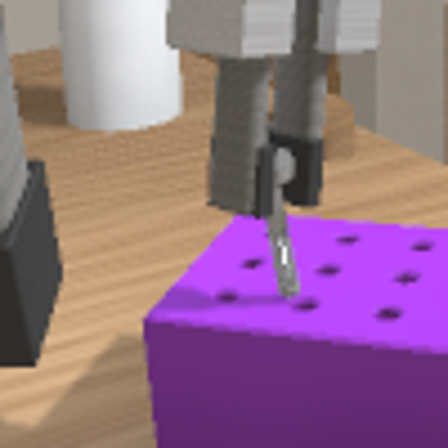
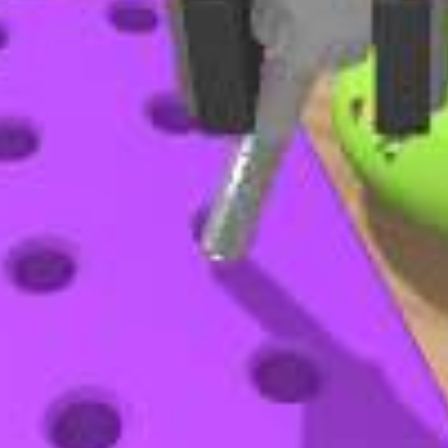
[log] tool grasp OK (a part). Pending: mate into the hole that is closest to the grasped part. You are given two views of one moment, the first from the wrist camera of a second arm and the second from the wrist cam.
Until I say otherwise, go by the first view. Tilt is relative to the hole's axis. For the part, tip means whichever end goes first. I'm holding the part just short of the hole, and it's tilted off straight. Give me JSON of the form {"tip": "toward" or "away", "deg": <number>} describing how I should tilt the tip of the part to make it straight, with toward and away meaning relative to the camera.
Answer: {"tip": "toward", "deg": 7}
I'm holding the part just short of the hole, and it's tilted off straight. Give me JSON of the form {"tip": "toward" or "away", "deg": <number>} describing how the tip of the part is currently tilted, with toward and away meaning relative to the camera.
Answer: {"tip": "away", "deg": 7}
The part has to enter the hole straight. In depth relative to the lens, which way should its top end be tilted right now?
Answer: Away from the lens
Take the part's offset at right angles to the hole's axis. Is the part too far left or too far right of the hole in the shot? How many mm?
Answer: Left, 3.5 mm
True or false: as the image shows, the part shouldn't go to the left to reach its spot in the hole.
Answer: True
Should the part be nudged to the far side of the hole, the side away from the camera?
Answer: No
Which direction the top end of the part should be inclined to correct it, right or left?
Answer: It should be inclined to the right.
